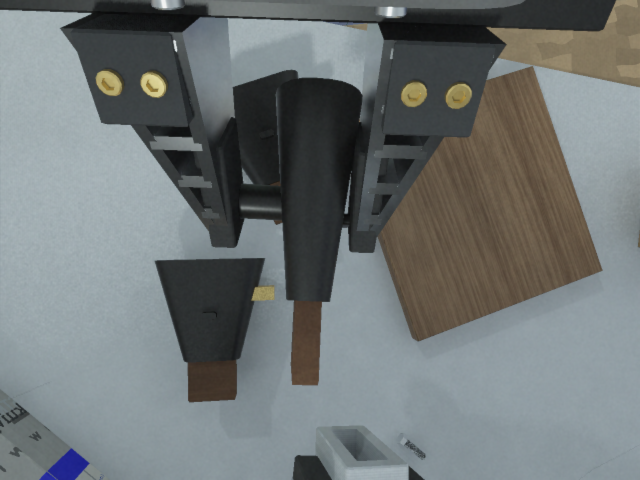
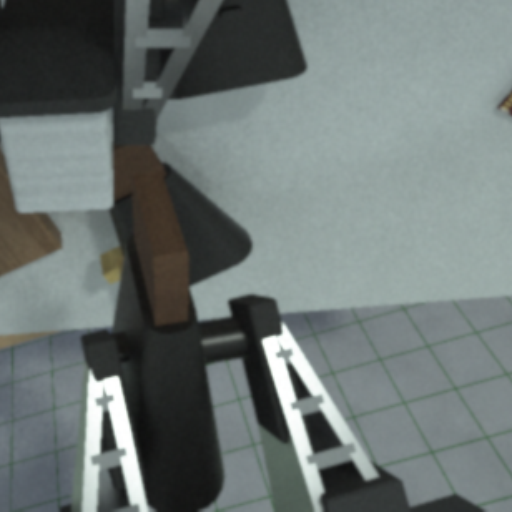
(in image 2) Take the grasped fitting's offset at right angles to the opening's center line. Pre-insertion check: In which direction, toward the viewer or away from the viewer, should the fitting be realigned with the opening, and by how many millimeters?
Away from the viewer, 1 mm
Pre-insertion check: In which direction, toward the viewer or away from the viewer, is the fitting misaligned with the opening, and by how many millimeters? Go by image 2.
Toward the viewer, 1 mm
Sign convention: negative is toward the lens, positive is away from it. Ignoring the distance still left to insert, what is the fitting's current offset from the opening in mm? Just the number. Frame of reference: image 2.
-1
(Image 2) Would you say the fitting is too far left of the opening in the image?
No
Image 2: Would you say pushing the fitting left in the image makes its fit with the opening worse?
No
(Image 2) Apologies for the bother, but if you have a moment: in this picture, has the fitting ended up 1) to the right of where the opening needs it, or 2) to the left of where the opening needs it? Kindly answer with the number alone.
1
